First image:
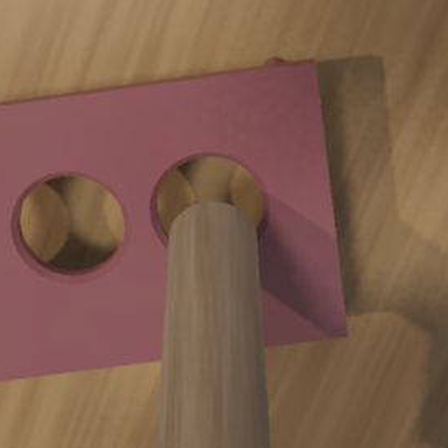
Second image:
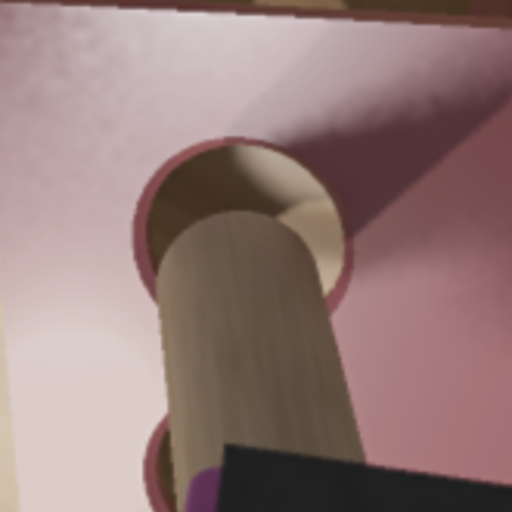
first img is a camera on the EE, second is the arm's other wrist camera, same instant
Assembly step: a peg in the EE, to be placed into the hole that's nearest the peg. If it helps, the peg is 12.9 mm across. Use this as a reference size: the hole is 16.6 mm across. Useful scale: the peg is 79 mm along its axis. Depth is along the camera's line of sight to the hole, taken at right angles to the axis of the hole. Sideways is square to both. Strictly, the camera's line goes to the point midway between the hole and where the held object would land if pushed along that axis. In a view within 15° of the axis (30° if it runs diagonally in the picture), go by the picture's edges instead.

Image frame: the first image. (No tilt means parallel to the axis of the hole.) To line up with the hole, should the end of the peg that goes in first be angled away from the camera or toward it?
away
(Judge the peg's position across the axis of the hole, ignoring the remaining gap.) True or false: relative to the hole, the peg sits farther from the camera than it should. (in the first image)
True
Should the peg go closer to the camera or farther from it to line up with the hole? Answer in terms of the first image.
Closer
